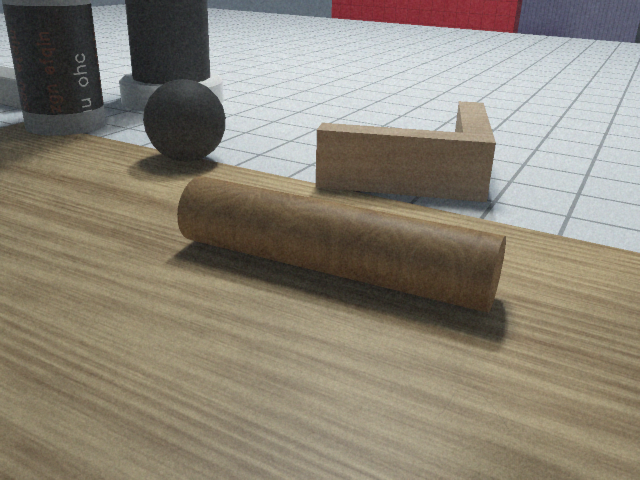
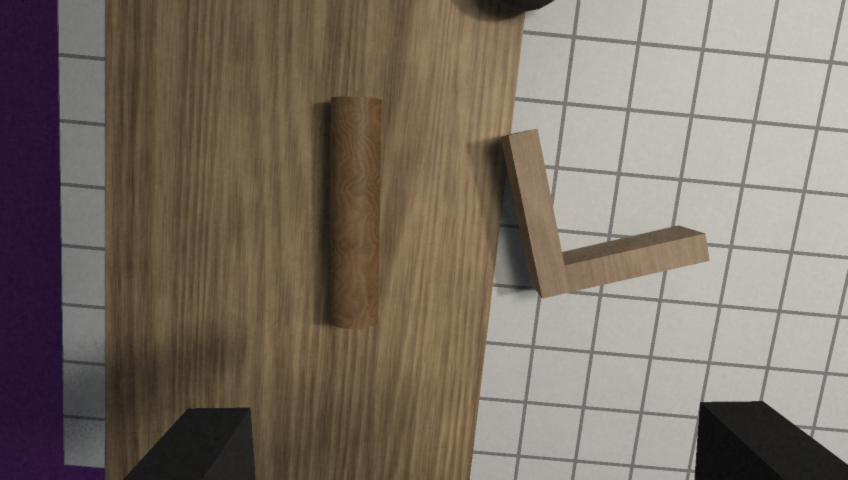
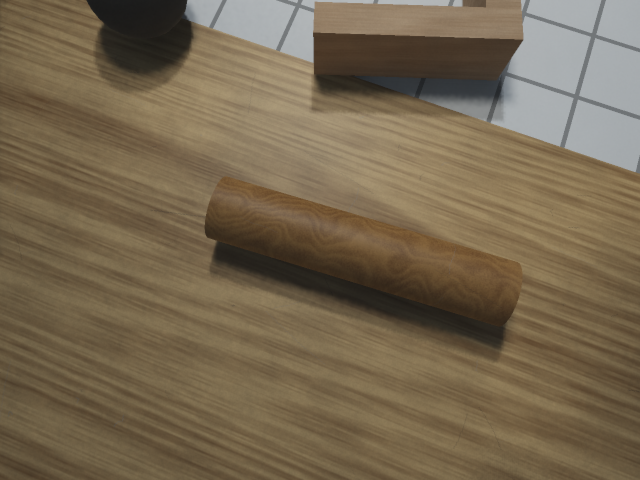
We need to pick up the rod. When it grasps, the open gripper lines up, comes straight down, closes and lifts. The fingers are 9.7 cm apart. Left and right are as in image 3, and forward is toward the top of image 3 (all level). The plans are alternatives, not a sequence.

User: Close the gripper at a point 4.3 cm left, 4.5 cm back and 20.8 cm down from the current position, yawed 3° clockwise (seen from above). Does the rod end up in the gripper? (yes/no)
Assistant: no

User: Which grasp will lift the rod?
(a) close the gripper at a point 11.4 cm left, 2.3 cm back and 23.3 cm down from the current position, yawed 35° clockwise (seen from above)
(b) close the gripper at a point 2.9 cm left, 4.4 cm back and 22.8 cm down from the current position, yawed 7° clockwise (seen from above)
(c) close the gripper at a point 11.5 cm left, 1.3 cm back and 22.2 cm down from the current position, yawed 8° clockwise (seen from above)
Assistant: (b)

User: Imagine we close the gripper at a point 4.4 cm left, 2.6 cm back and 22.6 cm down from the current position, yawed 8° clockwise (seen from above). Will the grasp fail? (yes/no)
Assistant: no
